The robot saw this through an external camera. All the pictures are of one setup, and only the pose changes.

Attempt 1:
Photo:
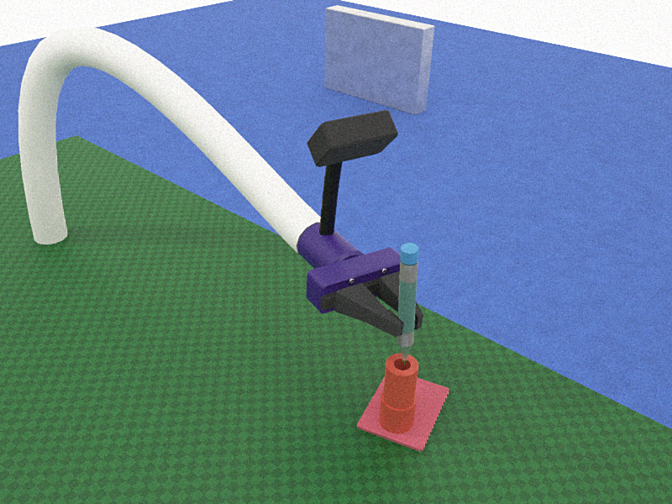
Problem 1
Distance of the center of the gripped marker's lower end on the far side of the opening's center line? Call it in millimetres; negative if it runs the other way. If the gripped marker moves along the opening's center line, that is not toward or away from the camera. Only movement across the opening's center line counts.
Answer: -4.7
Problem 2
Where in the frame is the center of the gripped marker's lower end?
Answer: (404, 364)
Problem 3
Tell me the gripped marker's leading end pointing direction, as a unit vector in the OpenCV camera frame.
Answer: [0.03, 0.82, 0.58]

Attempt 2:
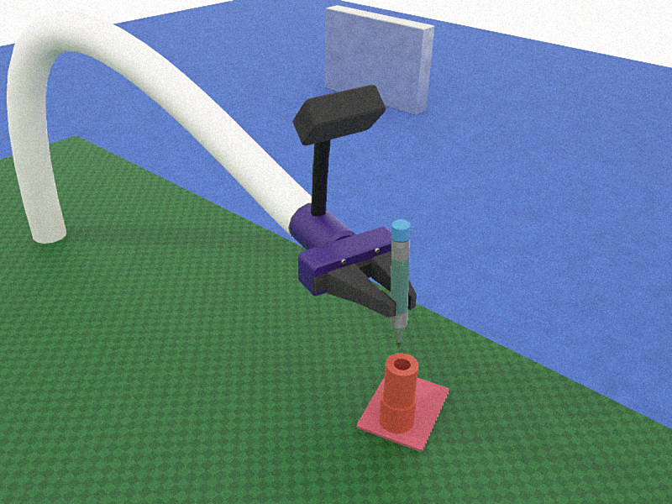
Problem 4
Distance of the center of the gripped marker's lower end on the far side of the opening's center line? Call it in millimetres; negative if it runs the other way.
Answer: -6.9
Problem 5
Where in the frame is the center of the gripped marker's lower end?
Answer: (398, 347)
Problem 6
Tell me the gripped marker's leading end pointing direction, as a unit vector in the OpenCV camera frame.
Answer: [0.04, 0.82, 0.58]

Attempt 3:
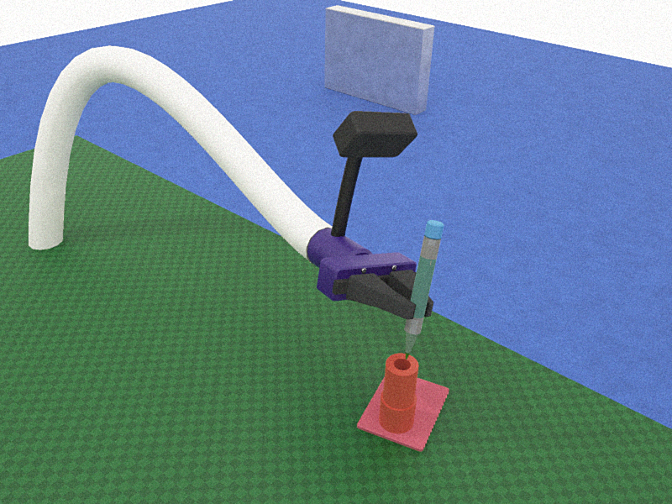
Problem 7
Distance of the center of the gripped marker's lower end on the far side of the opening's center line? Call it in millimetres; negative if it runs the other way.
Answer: -4.2
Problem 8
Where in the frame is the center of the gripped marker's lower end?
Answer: (406, 359)
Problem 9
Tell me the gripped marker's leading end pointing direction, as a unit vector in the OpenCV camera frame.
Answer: [-0.15, 0.93, 0.32]

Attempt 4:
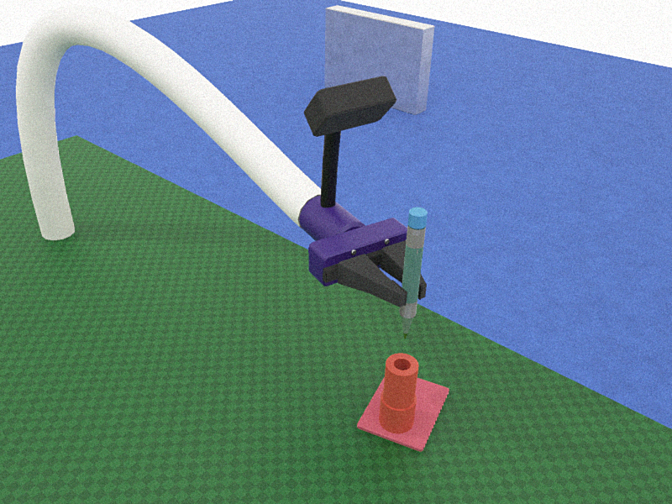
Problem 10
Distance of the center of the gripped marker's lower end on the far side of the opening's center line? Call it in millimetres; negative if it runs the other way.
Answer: 0.0
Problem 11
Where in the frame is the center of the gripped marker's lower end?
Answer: (404, 338)
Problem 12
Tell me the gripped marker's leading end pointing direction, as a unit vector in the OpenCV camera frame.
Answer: [-0.02, 0.84, 0.54]
